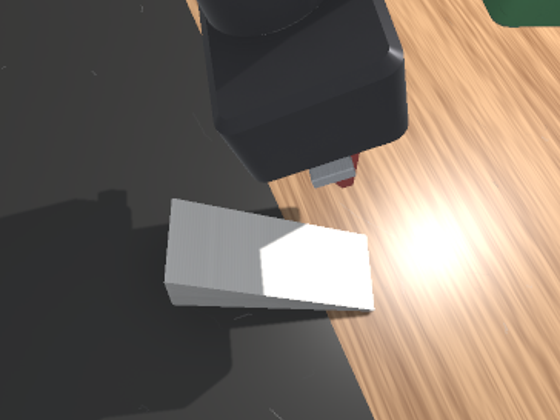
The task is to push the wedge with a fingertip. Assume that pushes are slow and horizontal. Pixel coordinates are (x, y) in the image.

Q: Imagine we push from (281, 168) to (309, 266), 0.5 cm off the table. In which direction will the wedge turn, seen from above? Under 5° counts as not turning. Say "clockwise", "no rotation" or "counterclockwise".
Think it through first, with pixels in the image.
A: In the image, it goes mostly down.
The center of mass is at (245, 260). Projected to the push's height, it's at (244, 266).
The push's line passes right of the center of mass.
Pushing down, right of the center of mass, turns it clockwise.
Answer: clockwise
